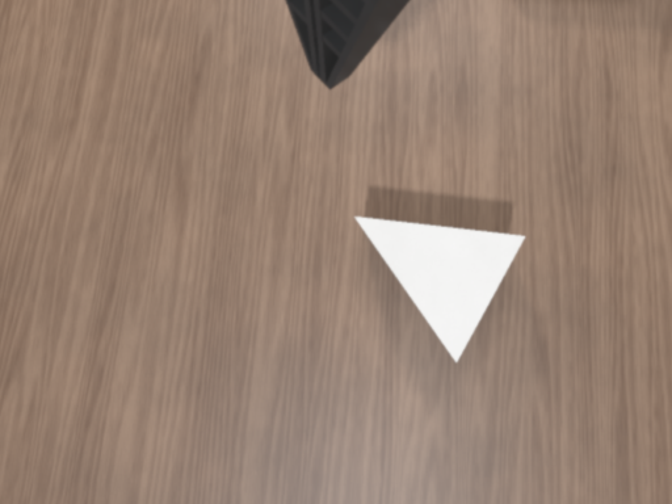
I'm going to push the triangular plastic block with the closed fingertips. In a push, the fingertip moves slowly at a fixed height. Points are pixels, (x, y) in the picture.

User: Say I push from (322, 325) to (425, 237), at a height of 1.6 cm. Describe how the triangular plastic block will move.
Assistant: It slides, and turns clockwise by about 35° (seen from above).
